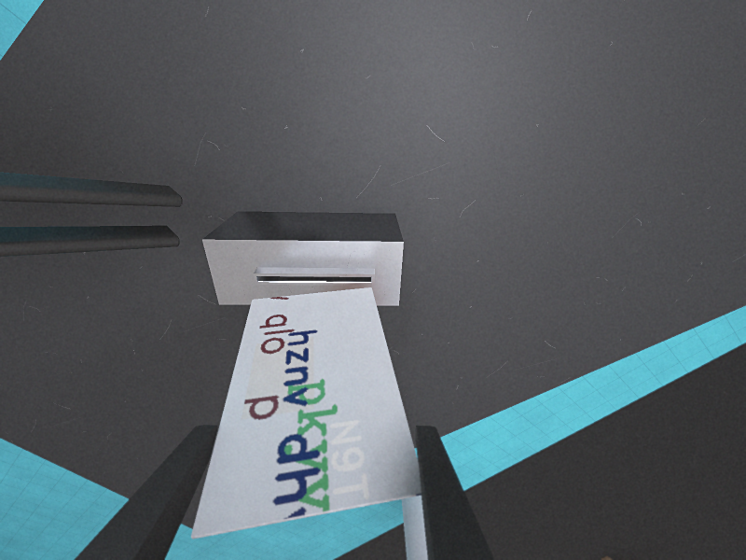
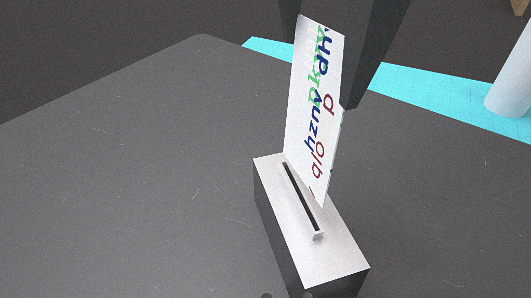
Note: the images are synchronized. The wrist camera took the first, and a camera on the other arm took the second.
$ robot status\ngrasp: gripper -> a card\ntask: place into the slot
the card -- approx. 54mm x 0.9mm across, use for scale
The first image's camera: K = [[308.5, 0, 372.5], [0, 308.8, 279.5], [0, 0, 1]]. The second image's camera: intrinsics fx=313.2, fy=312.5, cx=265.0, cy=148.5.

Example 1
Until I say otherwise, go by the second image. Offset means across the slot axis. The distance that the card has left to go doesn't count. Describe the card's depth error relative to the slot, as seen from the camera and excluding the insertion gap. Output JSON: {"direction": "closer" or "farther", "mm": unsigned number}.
{"direction": "farther", "mm": 1.3}

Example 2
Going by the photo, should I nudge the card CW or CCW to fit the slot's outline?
Nudge it 2° CW.

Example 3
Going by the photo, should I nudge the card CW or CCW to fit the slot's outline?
Nudge it 2° CW.

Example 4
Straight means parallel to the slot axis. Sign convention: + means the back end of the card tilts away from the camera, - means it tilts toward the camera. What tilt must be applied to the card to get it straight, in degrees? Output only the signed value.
-10

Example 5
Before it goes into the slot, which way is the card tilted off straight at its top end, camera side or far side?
Far side
